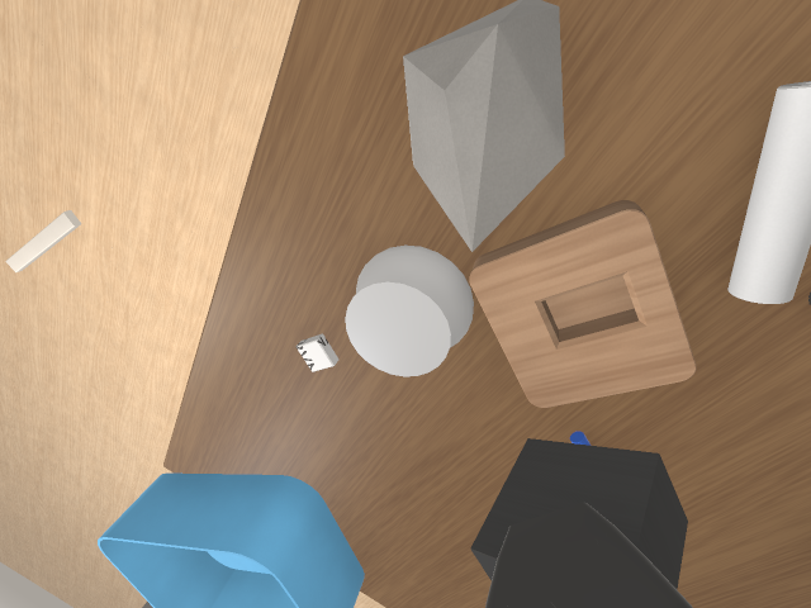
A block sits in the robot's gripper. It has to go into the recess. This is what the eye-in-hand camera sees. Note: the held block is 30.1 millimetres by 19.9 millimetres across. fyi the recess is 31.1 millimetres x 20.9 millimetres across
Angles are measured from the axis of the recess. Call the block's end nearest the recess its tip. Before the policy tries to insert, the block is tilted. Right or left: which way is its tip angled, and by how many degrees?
Right, 21 degrees
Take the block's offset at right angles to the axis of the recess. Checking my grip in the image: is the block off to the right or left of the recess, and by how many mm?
Left, 5 mm
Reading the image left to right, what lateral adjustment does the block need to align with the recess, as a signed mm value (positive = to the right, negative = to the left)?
+5 mm
